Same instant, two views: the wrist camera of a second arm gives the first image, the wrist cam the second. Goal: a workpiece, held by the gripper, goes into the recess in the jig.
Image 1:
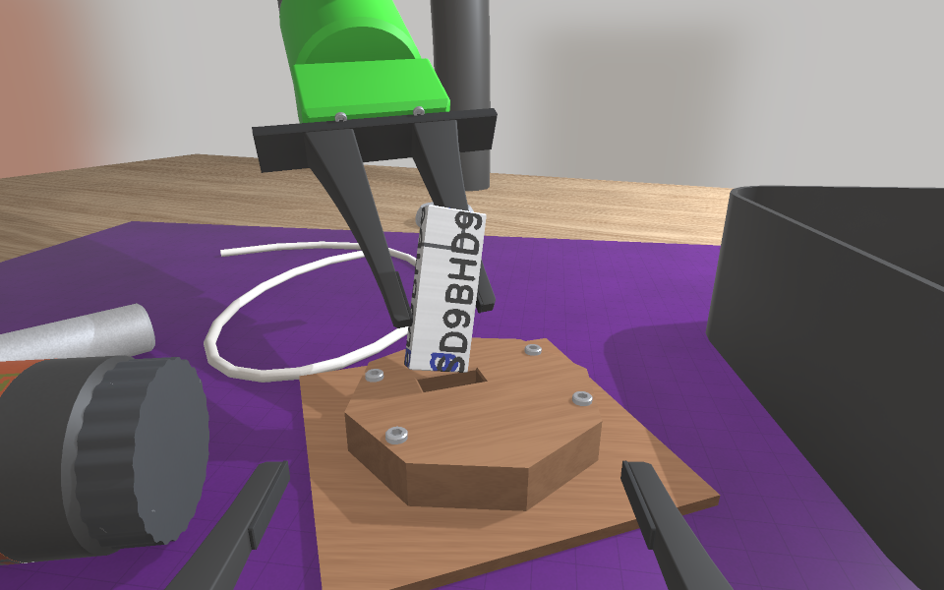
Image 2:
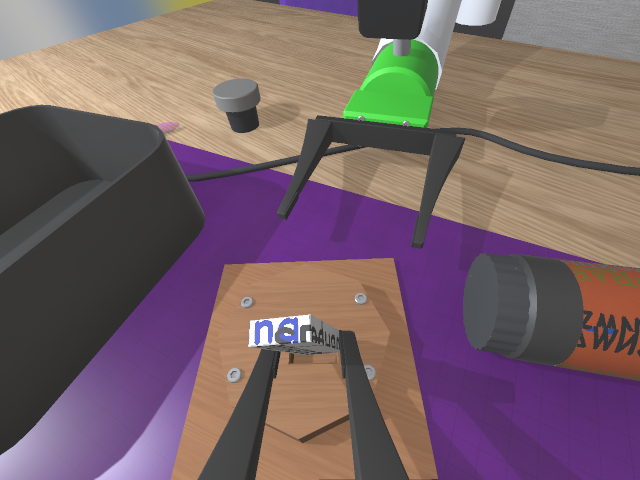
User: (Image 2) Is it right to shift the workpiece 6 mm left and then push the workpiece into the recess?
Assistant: No. Swing the workpiece's upper end 15° right and 13° away from the camera, pivoting on its bottom. Then make that move, and slide it straight in.
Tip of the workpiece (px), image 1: (435, 369)
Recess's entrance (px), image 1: (450, 379)
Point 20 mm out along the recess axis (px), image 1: (450, 327)
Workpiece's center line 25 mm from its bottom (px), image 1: (444, 297)
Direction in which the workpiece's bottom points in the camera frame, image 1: [-0.12, 0.99, 0.03]
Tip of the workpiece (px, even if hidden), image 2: (325, 344)
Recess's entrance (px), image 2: (313, 352)
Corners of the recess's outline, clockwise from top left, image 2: (291, 343), (336, 341), (336, 362), (290, 363)
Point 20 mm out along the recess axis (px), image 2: (309, 336)
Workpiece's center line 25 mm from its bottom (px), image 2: (308, 339)
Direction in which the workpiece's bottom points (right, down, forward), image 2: [0.27, 0.39, 0.88]
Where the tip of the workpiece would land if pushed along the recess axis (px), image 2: (325, 348)
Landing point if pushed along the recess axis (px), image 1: (435, 384)
